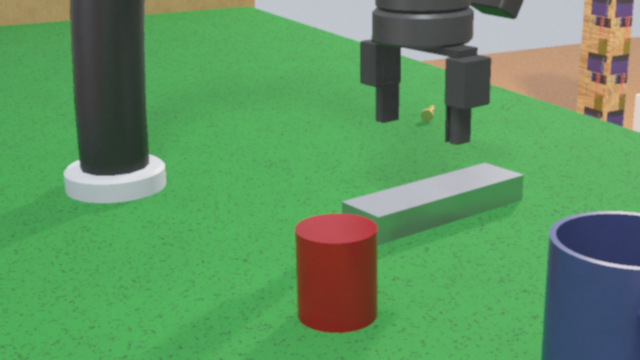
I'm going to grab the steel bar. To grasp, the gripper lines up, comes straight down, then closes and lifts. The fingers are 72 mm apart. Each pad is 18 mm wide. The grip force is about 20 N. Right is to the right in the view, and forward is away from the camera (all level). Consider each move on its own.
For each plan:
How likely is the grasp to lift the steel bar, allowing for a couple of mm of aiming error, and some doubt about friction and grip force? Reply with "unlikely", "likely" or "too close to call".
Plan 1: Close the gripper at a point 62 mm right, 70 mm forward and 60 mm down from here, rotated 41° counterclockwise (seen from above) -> unlikely
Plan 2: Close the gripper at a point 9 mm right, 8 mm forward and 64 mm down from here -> likely
